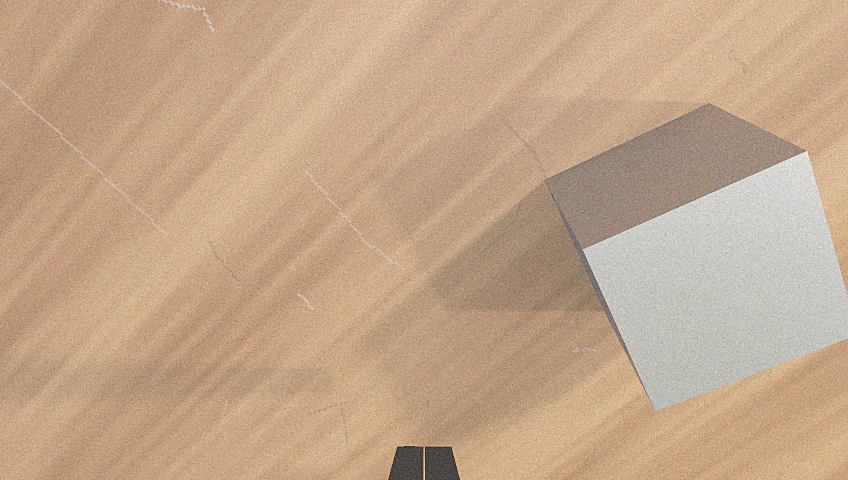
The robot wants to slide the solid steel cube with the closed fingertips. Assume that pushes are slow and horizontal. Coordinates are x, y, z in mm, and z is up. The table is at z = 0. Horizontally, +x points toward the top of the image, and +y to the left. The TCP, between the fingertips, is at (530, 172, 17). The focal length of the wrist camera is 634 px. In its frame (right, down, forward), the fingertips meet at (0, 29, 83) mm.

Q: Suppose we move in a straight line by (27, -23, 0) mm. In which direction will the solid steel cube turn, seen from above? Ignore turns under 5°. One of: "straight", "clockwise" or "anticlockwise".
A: clockwise
